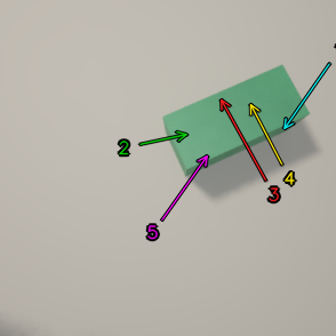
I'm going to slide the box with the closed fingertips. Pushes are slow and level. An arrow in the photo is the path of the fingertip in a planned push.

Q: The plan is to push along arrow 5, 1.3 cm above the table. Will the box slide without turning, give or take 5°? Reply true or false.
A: false
